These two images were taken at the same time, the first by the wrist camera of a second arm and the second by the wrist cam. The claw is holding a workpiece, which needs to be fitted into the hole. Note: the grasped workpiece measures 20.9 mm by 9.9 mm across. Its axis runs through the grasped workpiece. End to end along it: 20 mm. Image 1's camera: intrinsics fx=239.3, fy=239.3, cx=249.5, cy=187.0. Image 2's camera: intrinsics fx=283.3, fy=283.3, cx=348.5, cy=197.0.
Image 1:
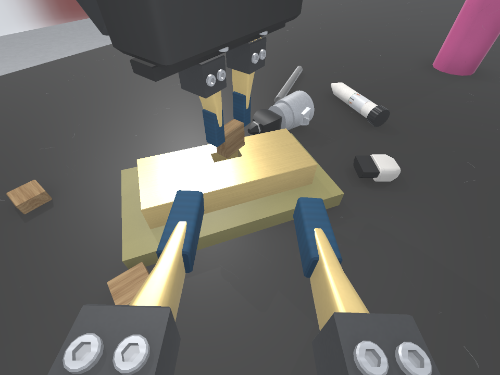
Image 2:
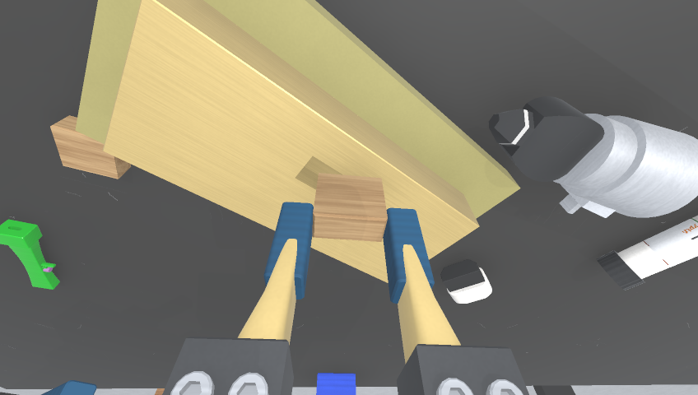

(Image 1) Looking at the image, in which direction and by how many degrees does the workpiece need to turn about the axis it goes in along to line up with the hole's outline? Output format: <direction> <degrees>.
clockwise 32

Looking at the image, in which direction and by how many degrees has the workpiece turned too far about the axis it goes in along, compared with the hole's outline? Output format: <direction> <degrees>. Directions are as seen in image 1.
counterclockwise 32

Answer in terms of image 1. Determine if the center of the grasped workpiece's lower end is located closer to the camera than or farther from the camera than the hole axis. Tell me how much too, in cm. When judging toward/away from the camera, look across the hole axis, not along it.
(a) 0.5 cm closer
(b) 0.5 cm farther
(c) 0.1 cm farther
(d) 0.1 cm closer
b

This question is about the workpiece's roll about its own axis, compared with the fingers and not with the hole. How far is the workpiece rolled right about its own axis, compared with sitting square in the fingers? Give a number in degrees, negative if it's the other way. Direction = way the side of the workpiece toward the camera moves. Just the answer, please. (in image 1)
-1

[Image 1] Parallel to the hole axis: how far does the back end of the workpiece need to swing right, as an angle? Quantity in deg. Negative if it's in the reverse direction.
1

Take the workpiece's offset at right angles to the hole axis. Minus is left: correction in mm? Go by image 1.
-4 mm

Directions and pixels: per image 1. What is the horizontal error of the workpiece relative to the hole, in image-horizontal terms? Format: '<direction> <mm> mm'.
right 4 mm
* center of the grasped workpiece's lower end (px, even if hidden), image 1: (231, 149)
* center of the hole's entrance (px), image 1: (226, 155)
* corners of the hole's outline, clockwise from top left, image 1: (210, 153), (237, 147), (242, 156), (214, 162)
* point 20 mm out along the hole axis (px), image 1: (224, 132)
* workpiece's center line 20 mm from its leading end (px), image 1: (229, 127)
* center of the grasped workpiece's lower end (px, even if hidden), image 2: (348, 186)
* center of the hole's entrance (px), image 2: (330, 183)
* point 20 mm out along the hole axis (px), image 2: (328, 225)
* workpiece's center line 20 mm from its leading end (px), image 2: (348, 228)
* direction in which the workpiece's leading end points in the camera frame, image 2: [0.00, -0.64, 0.77]
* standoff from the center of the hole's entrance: 0.1 cm
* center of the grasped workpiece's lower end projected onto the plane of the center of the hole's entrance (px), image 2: (348, 184)
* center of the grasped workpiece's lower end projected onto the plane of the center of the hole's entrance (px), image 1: (231, 150)
